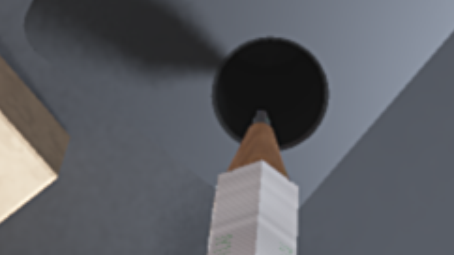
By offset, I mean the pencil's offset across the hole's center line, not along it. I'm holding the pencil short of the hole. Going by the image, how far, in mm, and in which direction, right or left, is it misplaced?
1.2 mm, left
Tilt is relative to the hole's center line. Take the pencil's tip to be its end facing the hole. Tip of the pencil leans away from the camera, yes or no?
No
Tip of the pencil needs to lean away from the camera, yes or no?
Yes
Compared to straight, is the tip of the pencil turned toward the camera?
Yes
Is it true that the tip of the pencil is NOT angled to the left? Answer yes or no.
yes
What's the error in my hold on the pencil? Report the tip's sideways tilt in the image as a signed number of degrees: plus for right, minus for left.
3°
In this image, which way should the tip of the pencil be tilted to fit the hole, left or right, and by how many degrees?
Left, 3 degrees
